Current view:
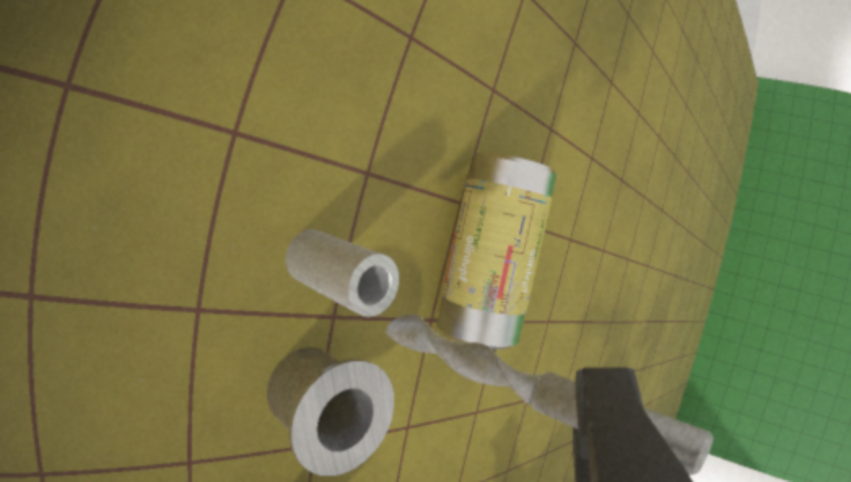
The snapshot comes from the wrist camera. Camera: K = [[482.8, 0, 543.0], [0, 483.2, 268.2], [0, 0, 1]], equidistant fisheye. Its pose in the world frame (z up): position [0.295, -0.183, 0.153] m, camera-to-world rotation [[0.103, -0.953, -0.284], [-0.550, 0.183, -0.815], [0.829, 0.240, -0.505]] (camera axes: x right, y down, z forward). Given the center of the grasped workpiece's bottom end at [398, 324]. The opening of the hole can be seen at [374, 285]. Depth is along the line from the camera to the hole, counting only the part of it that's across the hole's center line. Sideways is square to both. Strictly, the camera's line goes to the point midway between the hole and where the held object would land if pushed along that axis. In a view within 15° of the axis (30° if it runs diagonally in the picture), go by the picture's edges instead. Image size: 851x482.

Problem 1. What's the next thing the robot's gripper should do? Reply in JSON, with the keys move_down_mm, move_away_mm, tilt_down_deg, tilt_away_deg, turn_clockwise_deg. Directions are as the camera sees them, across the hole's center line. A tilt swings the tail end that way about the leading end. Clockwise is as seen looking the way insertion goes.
{"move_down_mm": -7.9, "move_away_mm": -15.3, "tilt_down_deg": 0, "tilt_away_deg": 0, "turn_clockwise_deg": 0}
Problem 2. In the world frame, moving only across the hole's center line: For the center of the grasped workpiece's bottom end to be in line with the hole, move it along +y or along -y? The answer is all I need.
+y
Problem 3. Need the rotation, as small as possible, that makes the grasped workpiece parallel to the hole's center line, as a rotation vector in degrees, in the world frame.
[0, 0, 0]
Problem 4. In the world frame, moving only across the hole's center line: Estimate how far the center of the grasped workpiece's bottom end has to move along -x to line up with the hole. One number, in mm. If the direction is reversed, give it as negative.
-14.9
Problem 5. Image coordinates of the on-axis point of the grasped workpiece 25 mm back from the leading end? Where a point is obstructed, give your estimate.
[453, 350]
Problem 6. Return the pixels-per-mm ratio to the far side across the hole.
2.4
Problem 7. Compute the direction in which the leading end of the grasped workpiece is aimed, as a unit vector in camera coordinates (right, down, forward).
[-0.83, -0.24, 0.51]
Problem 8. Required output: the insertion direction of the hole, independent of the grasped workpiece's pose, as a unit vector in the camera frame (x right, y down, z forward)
[-0.83, -0.24, 0.51]
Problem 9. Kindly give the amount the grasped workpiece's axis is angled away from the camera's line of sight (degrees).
46
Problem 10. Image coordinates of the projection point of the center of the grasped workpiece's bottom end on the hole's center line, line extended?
[376, 286]
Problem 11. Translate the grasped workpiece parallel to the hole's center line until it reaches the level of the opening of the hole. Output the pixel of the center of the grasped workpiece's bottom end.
[395, 323]
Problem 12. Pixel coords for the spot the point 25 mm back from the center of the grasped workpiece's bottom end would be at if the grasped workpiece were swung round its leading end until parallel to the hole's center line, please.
[453, 350]
